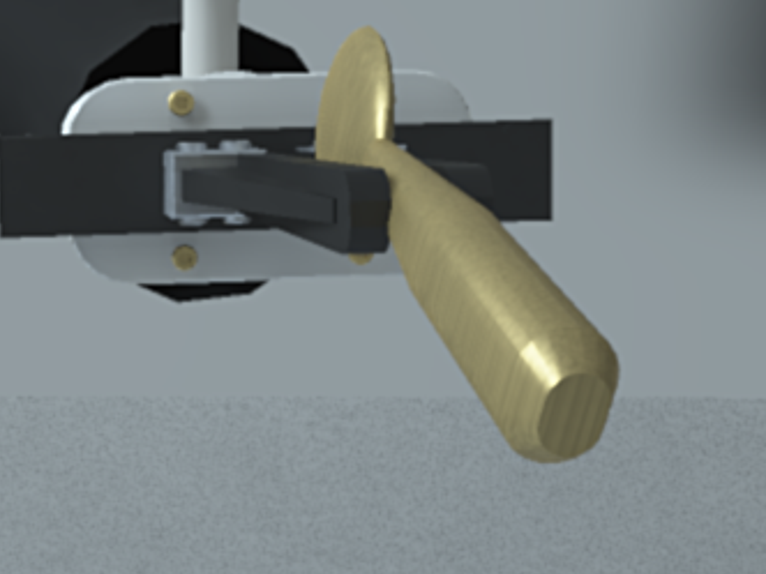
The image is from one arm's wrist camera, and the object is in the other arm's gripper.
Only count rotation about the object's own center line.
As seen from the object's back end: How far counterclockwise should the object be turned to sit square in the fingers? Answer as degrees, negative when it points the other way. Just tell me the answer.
-11

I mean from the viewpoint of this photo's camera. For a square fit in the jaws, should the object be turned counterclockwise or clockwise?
Counterclockwise

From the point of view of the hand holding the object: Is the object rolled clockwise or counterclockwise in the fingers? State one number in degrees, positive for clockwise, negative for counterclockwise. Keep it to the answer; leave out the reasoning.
-11

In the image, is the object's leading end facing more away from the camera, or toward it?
Toward

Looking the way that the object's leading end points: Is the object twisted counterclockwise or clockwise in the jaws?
Counterclockwise
